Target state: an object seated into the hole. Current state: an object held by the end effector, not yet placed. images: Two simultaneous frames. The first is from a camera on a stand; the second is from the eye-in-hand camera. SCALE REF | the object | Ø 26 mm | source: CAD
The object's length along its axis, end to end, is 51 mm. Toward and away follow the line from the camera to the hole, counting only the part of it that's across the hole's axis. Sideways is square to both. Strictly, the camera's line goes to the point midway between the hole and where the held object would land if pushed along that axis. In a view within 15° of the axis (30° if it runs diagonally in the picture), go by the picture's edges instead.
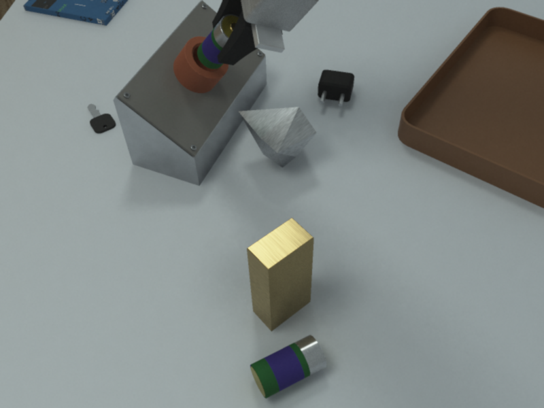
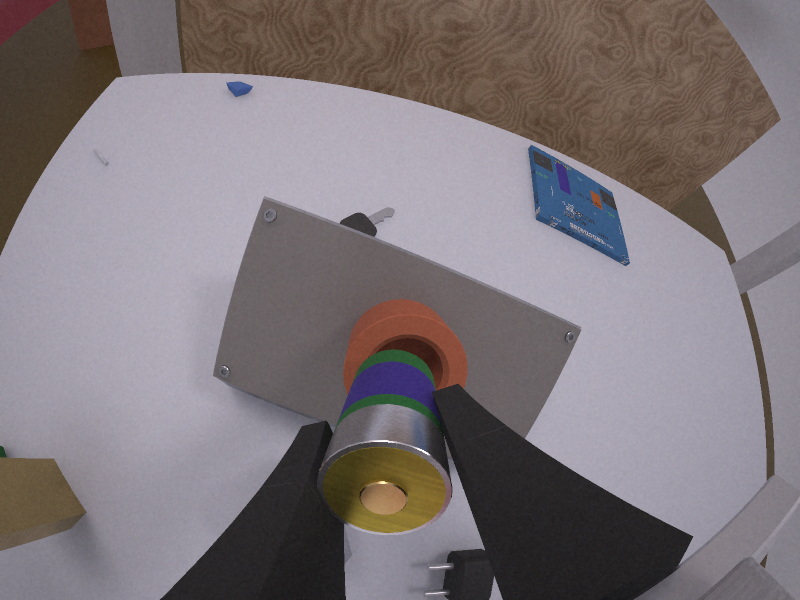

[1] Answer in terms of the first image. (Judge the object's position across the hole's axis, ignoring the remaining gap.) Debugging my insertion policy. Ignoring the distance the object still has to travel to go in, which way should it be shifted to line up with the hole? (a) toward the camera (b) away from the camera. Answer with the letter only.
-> b
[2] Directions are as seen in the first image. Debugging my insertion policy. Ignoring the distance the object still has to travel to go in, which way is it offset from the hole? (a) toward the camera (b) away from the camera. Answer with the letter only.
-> a
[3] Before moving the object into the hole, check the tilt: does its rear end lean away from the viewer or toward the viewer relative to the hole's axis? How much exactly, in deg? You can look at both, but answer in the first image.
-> 6° toward
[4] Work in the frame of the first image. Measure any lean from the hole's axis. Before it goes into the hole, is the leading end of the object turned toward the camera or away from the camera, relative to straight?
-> away
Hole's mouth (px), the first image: (207, 57)
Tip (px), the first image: (210, 56)
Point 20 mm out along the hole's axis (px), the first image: (216, 44)
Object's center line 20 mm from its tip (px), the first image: (219, 45)
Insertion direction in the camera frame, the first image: [-0.51, 0.34, 0.79]
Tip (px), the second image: (394, 387)
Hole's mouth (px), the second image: (406, 375)
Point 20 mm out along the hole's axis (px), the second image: (413, 402)
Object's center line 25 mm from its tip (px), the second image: (390, 428)
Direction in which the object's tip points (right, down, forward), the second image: [0.02, -0.18, 0.98]
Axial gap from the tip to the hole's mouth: 9 mm
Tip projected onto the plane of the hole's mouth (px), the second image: (392, 376)
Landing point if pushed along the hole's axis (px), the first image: (206, 61)
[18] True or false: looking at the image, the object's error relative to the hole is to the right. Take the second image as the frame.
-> False
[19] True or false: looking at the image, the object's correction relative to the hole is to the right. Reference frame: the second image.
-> True
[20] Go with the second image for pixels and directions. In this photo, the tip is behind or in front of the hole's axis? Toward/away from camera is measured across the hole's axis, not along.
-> In front
